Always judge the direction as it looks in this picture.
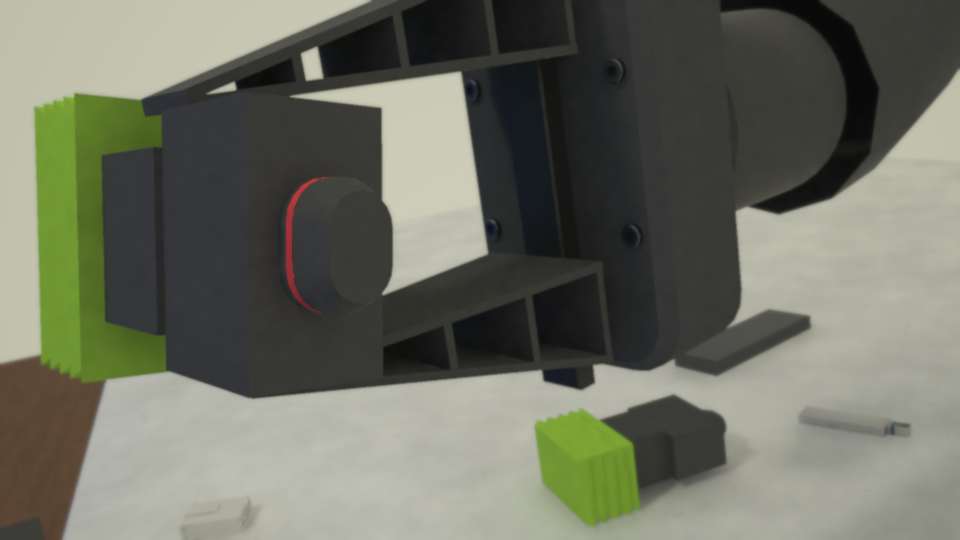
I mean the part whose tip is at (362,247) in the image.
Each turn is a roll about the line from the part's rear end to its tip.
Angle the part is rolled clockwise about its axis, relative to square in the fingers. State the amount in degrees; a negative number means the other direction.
13

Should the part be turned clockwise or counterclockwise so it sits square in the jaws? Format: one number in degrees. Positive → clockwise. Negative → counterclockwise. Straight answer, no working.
-13
